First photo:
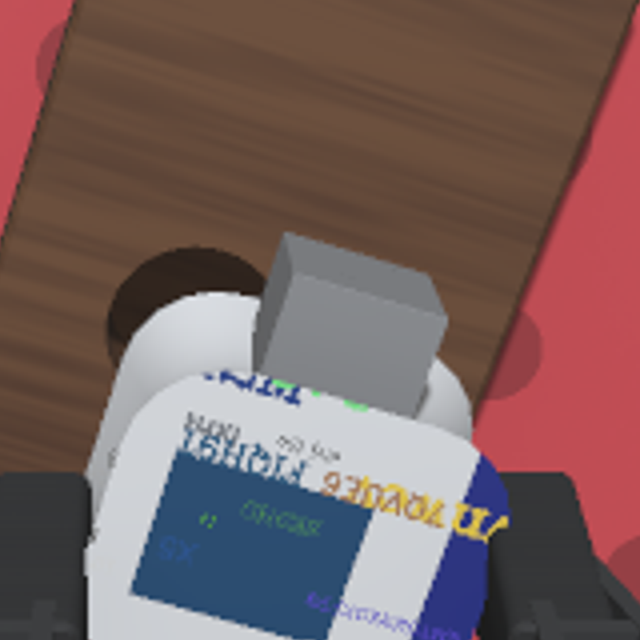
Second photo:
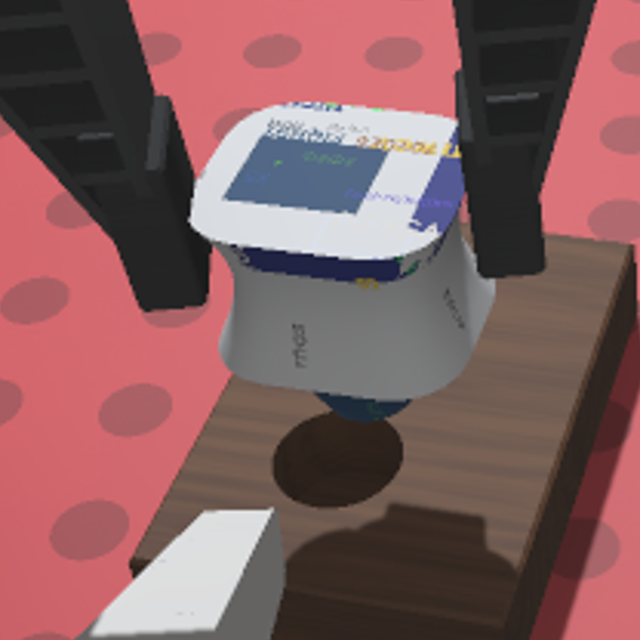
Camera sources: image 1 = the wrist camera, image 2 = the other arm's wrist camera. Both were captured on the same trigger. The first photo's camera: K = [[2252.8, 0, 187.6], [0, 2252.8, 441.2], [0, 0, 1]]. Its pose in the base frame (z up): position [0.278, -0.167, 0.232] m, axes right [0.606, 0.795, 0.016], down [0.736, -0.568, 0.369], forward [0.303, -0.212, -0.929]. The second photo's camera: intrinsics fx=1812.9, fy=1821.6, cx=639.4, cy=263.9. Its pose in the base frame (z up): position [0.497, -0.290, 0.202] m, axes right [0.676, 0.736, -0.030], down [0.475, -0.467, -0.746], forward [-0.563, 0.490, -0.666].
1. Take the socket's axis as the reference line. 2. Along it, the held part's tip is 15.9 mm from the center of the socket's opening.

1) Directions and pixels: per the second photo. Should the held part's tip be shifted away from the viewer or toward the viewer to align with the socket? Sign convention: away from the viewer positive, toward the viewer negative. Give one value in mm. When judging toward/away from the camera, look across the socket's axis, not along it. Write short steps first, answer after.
The second photo: tip at [371, 389], socket at [337, 457]
The first photo: tip at [269, 417], socket at [195, 333]
Let g be the gap along the axis, d the offset away from the second photo's camera, and s the offset to the right in the second photo
s ≈ 6.2 mm
In the second photo it looks 7.9 mm out along the axis: 0.69 g + 0.73 d - 0.01 s = 7.9
In the first photo it looks 8.4 mm out along the axis: 0.32 g - 0.94 d - 0.1 s = 8.4
Solving: g = 15.9 mm, d = -4.2 mm
Final answer: 4.2
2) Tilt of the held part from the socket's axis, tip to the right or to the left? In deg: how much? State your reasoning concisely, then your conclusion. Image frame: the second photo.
Tip at [371, 389]
30 mm back along its center line: [341, 210]
If it were straight, that would be at [339, 215]
The difference has a component of 2.2 px to the right
At about 8.32 px/mm, that's 2.2 / 8.32 = 0.3 mm
Its back end leans asin(0.3 / 30) = 1° that way, so its tip points to the left
Final answer: Left, 1°
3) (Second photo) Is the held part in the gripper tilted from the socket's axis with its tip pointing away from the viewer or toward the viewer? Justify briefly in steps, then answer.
Tip at [371, 389]
30 mm back along its center line: [341, 210]
If it were straight, that would be at [339, 215]
The difference has a component of 4.4 px away from the viewer
At about 5.22 px/mm, that's 4.4 / 5.22 = 0.8 mm
Its back end leans asin(0.8 / 30) = 2° that way, so its tip points toward the viewer
Final answer: Toward
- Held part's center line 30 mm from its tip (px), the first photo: [288, 536]
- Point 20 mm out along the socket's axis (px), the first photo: [199, 402]
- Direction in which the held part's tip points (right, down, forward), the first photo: [-0.02, -0.34, 0.94]
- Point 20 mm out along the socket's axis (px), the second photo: [316, 355]
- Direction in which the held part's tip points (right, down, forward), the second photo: [0.03, 0.77, 0.64]
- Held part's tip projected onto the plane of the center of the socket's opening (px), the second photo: [386, 470]
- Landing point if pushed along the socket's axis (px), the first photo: [261, 361]
